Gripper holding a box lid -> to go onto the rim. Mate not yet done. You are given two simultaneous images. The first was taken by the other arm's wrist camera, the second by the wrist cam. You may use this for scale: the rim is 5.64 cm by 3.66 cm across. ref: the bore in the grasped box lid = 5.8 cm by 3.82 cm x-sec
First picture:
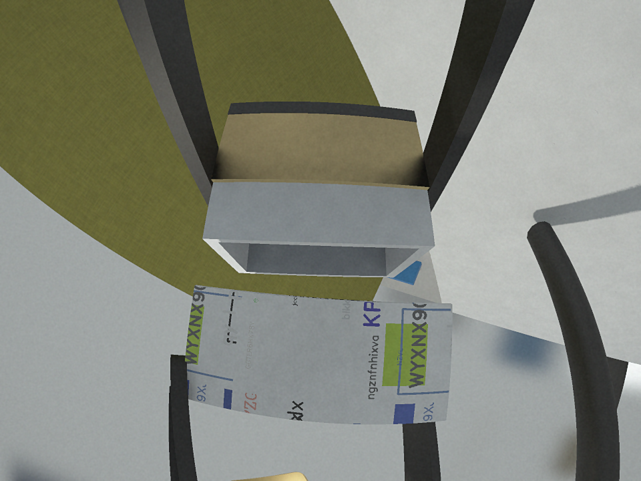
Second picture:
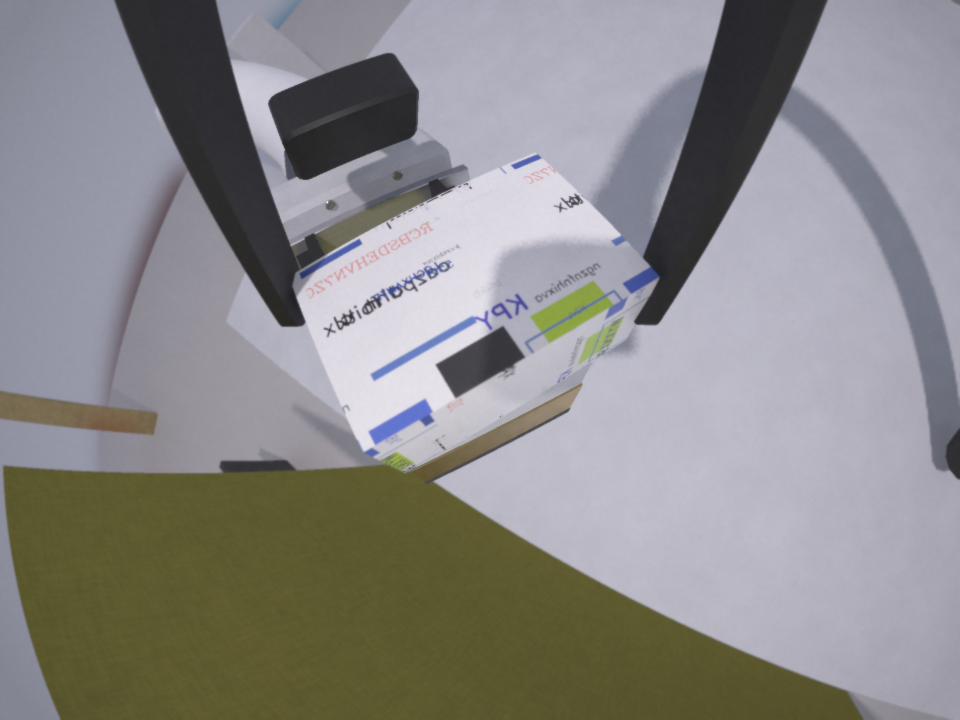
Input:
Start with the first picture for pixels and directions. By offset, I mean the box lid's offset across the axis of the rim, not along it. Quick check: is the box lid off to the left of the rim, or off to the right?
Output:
It's off to the right.

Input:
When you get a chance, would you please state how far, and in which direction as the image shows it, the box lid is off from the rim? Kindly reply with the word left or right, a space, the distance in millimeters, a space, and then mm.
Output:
right 2 mm

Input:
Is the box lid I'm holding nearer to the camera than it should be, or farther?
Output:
It's farther than it should be.

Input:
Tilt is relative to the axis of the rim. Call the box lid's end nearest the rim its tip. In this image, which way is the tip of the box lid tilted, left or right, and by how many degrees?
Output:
Right, 3 degrees

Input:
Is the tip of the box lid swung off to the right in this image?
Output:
Yes.

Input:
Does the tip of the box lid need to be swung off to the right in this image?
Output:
No.
